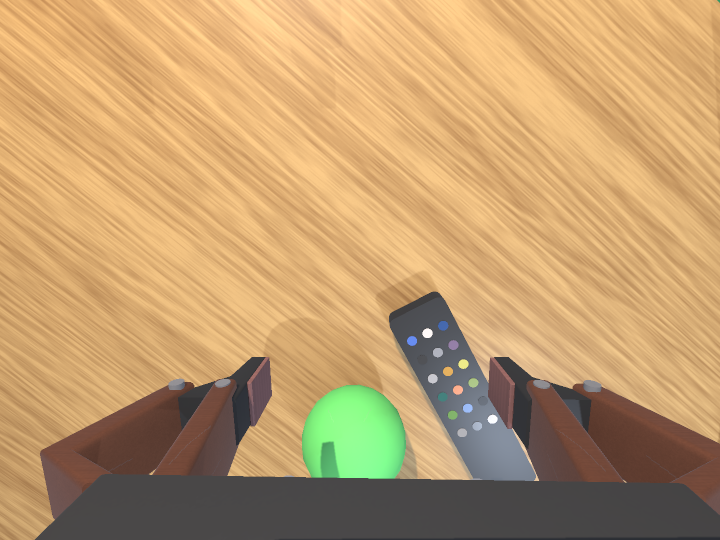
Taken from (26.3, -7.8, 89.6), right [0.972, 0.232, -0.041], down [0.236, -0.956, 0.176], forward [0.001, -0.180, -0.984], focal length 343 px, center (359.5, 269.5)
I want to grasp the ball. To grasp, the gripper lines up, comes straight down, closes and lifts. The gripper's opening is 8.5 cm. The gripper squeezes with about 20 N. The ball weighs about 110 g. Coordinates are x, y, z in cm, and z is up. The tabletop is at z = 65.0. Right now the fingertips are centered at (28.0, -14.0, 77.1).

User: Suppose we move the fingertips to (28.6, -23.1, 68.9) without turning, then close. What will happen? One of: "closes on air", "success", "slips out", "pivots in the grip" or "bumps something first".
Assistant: success

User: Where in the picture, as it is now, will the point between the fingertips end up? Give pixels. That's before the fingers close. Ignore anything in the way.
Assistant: (352, 441)

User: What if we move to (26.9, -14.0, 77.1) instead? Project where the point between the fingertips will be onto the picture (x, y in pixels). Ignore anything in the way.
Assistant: (351, 369)

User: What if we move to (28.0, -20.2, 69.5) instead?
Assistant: (353, 405)

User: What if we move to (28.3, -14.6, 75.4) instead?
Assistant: (381, 370)

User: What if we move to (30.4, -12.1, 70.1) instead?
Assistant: (424, 297)
